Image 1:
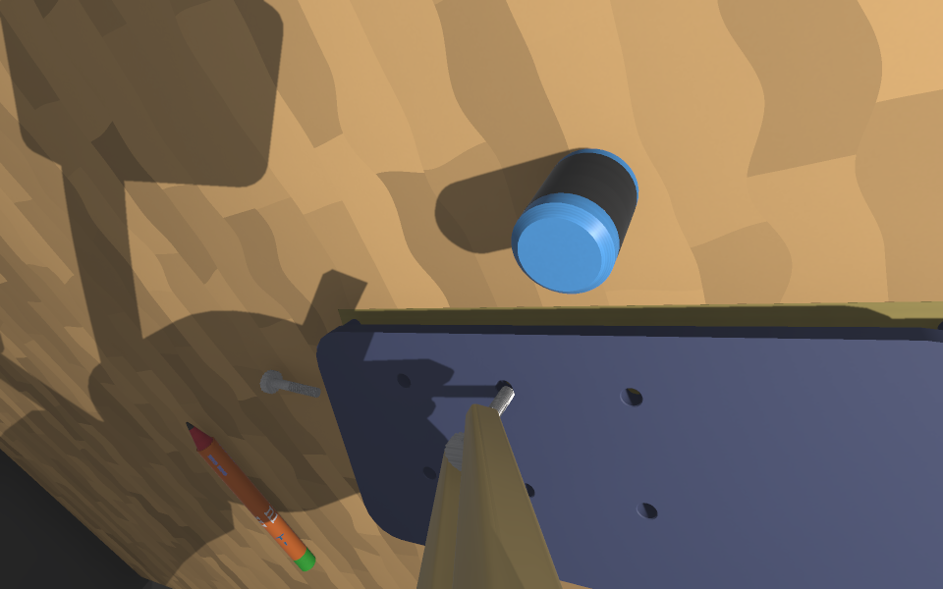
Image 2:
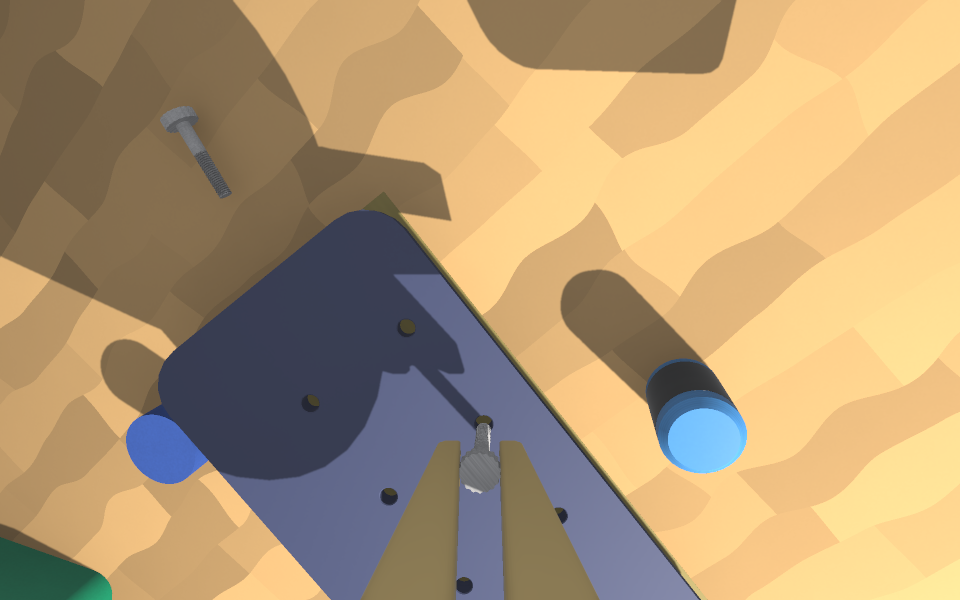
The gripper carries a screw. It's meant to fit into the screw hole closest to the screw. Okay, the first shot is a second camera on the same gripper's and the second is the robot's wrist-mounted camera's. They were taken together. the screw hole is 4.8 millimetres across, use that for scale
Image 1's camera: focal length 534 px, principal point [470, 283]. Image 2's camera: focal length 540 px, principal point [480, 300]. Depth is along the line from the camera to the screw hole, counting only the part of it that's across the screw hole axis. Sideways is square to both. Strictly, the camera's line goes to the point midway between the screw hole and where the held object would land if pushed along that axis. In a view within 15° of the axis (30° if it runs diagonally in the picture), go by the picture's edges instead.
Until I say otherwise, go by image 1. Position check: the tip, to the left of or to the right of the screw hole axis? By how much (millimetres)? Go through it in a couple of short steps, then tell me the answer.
Tip at [507, 392], screw hole at [503, 388]
Gap along the axis ≈ 0.2 mm
Pushed straight in, it lands at [508, 391]
Its miss has a component of 5.4 px to the right
Scale that way ≈ 3.79 px/mm
Offset = 5.4 / 3.79 = 1.4 mm
=> right, 1.4 mm
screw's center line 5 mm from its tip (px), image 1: [500, 403]
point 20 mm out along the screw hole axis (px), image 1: [470, 432]
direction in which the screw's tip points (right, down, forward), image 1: [0.45, -0.41, 0.80]
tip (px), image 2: [483, 429]
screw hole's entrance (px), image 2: [483, 424]
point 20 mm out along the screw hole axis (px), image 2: [484, 453]
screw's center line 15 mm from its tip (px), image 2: [481, 452]
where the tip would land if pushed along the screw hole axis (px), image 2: [483, 429]
